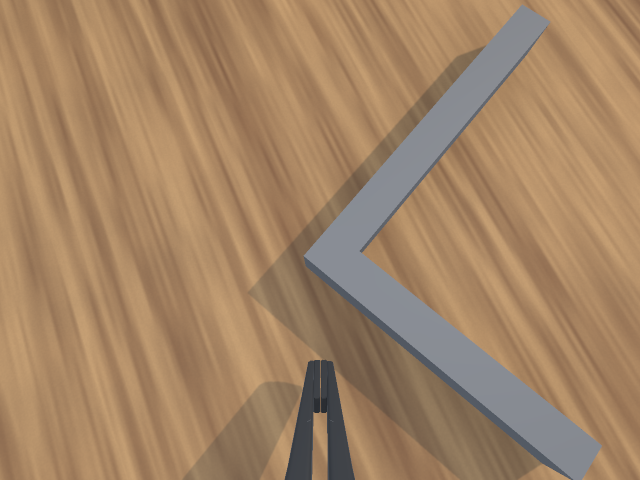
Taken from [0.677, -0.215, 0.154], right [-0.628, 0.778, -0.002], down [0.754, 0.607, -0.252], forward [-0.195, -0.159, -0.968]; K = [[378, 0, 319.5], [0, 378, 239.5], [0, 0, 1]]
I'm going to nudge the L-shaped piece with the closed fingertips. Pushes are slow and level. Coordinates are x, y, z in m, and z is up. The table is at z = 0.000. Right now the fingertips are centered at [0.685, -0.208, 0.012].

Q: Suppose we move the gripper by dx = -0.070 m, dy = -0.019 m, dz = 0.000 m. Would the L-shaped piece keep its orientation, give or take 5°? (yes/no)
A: no

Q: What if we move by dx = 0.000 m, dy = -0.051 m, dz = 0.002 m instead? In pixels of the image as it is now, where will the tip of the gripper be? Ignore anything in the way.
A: [213, 276]

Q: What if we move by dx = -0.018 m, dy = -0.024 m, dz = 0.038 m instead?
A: [292, 267]

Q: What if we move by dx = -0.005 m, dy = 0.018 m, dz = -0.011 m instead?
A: [366, 385]
